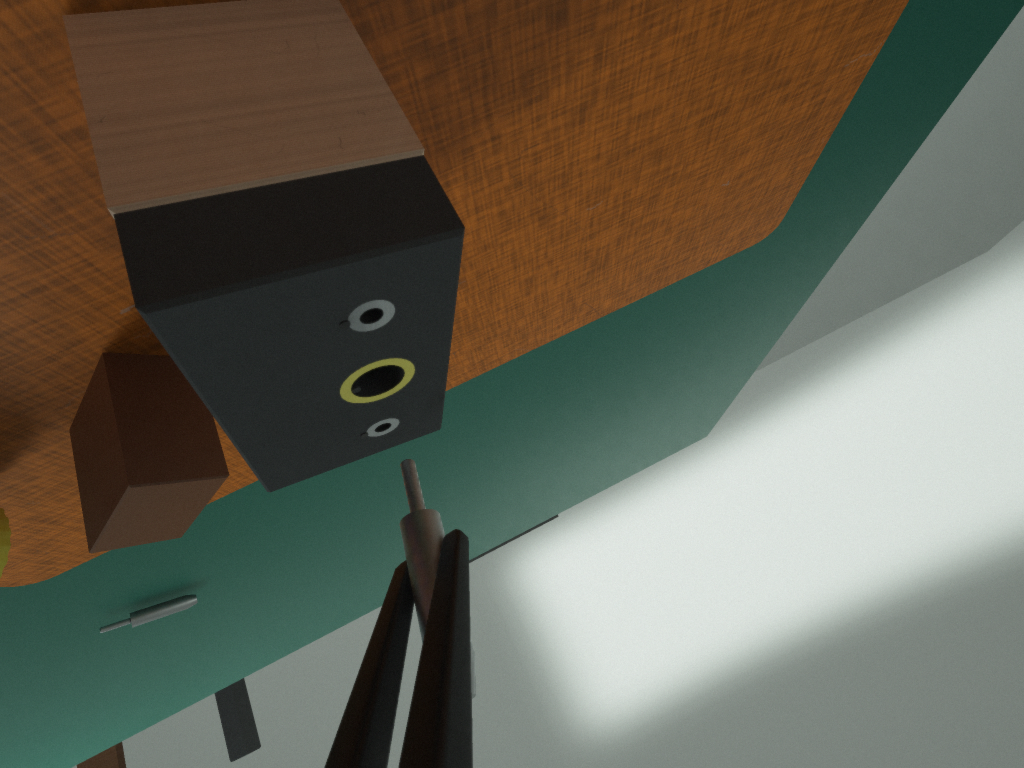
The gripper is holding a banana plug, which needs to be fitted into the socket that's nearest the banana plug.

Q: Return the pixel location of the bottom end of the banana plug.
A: x=407, y=462

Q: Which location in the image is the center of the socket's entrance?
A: x=383, y=427

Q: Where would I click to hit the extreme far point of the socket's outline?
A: x=384, y=430

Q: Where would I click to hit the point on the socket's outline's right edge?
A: x=391, y=424

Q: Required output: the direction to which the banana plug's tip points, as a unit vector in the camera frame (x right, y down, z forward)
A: [-0.29, -0.72, 0.63]

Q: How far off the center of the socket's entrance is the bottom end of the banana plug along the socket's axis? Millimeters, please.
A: 9 mm

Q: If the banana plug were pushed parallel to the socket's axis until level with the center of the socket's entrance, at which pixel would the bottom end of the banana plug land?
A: x=395, y=434

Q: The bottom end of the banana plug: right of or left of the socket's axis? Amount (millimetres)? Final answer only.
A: 2 mm right

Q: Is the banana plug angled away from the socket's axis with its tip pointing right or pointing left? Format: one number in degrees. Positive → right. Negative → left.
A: 8

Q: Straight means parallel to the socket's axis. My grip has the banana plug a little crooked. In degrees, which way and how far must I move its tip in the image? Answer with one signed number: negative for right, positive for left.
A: 8°

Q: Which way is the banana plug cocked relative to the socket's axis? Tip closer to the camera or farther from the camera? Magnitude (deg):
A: 15° farther

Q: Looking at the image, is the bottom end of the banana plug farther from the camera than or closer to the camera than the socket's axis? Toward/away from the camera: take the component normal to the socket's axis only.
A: farther

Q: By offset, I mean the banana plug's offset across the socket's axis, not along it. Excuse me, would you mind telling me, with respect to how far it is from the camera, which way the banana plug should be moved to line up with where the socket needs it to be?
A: Nearer the camera
